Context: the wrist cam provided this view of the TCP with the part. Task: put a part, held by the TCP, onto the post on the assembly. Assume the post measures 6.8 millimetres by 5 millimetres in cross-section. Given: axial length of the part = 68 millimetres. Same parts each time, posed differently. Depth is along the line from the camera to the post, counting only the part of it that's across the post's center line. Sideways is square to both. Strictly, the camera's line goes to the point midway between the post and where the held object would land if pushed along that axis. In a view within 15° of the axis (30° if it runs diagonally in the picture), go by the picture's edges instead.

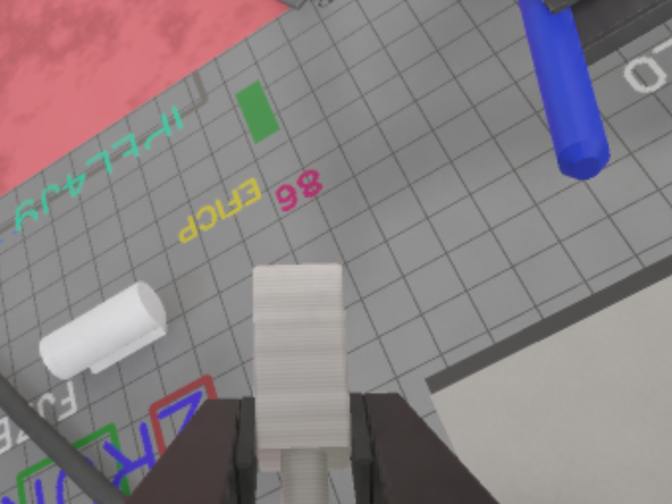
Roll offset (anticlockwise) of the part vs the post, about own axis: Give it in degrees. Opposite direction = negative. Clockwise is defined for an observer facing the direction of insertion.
-24
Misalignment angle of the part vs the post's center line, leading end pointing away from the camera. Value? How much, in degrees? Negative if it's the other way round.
-1
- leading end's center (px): x=297, y=285

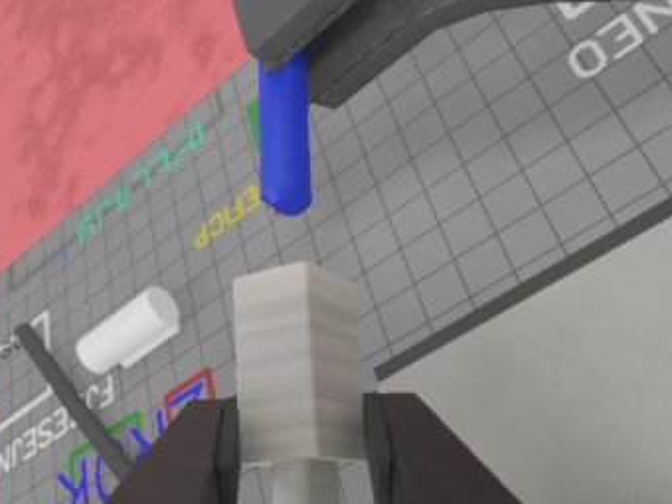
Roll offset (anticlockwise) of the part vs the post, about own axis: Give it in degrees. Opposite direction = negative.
-6
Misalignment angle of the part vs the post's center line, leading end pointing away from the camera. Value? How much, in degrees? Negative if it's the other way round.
-7
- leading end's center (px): x=295, y=281

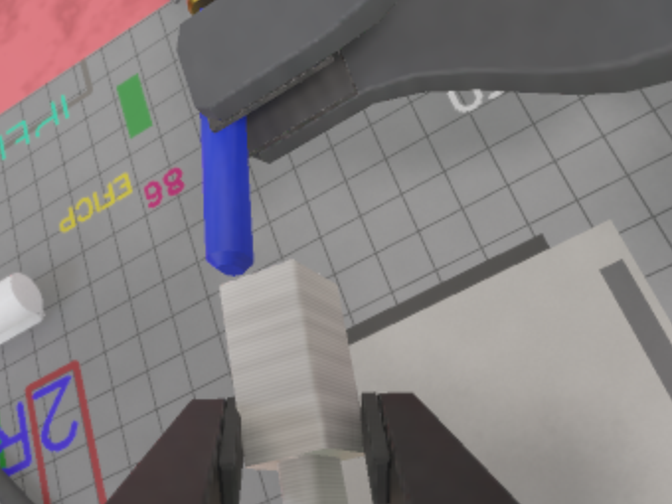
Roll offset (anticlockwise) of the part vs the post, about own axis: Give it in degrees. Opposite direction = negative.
3
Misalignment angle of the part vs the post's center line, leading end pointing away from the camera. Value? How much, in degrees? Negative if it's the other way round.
1
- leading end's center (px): x=279, y=284

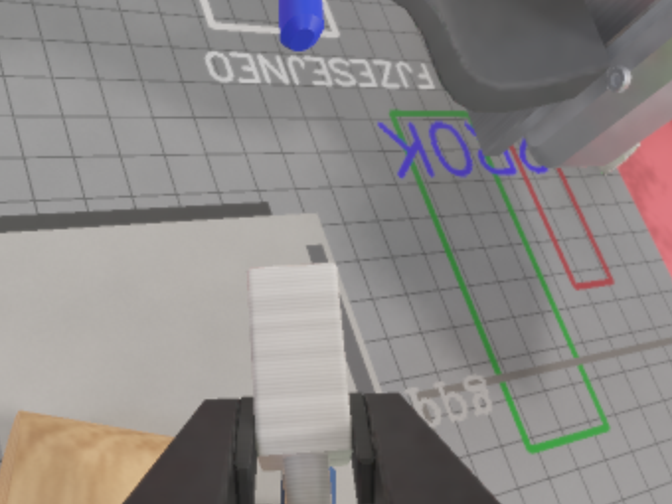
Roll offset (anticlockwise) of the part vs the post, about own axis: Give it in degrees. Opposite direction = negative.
25
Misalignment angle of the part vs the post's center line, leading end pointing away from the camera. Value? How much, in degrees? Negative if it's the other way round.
-3
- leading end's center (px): x=292, y=283

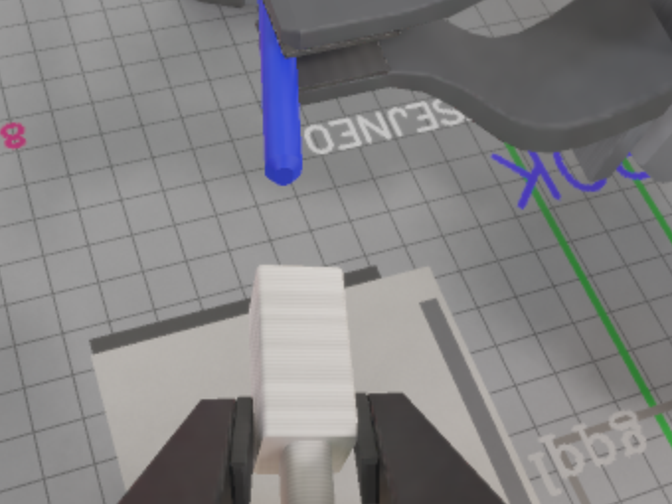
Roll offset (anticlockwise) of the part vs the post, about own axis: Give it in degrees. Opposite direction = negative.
-4
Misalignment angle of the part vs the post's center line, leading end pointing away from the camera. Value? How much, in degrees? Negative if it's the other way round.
7
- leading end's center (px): x=293, y=292

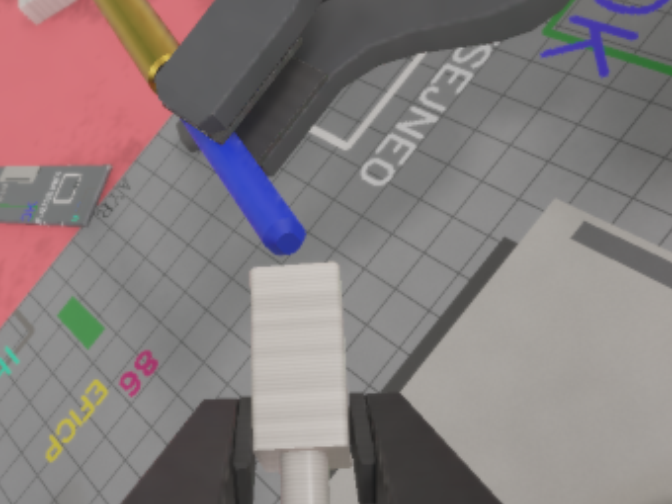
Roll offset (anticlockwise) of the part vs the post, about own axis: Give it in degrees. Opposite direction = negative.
-22
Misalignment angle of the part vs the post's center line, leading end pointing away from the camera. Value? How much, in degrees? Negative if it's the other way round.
-7
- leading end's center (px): x=298, y=285

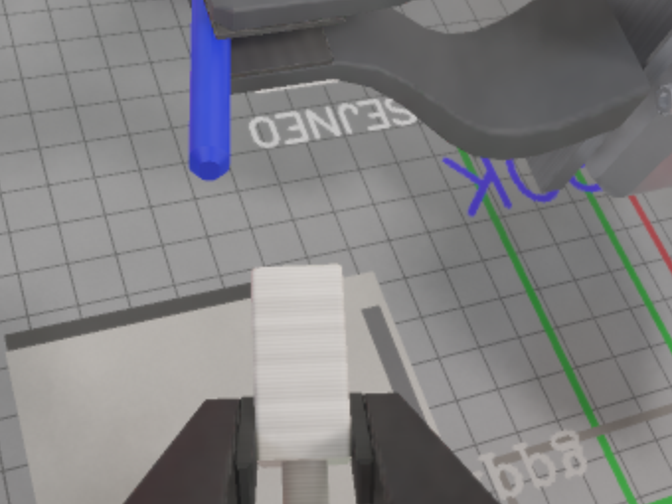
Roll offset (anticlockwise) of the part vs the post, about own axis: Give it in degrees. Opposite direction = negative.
9
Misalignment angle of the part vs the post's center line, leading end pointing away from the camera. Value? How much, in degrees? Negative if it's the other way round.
-8
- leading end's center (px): x=296, y=281

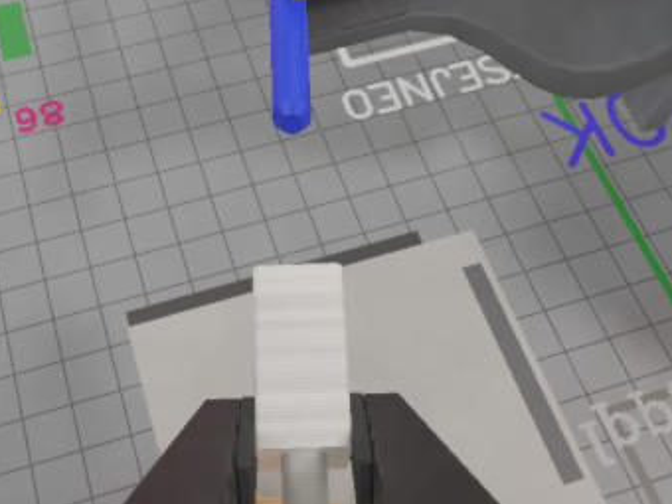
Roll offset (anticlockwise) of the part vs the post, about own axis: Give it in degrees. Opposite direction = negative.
0
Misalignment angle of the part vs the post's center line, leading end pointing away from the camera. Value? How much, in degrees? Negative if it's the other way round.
0
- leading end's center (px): x=297, y=285
